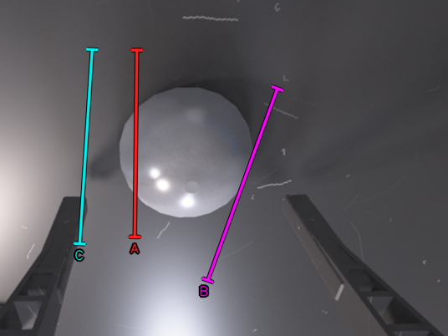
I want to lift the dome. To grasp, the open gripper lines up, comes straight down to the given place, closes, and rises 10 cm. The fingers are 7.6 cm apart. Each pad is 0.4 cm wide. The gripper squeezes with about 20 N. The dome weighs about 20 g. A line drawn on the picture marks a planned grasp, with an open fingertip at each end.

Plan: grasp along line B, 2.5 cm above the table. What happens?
The fingers miss it, and close on air.
